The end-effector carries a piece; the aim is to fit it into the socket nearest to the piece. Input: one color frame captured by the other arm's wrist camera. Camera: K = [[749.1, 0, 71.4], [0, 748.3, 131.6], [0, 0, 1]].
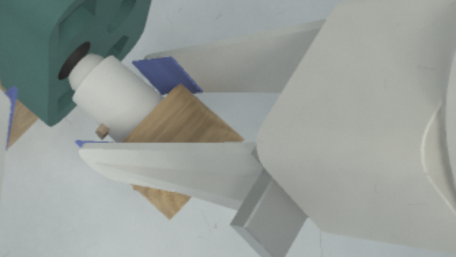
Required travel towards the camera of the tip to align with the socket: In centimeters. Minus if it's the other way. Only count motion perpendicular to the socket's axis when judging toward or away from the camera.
-0.08
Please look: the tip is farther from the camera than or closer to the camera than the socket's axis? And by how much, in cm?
closer, 0.08 cm
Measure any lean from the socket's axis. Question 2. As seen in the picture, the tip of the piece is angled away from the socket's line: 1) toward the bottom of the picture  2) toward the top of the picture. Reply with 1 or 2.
2
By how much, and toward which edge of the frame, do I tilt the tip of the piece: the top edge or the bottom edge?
2° toward the bottom edge
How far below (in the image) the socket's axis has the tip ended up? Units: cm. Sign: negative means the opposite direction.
+0.03
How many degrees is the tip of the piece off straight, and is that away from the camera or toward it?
3°, toward the camera
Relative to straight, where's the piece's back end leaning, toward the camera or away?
It's leaning away from the camera.
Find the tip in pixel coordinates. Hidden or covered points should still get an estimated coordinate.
(80, 66)
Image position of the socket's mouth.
(74, 60)
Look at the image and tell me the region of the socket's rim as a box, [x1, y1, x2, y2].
[58, 41, 90, 80]
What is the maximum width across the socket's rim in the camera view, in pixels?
49 px
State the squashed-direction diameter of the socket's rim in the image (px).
14 px
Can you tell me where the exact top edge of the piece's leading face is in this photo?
(91, 53)
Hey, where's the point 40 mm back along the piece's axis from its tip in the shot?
(155, 134)
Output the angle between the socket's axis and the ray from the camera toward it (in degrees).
74 degrees
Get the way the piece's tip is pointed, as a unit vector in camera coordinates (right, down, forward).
[-0.73, -0.67, 0.17]
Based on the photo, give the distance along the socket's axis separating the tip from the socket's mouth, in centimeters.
0.36 cm
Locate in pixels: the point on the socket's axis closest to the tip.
(81, 66)
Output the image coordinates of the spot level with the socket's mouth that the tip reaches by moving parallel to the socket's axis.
(73, 61)
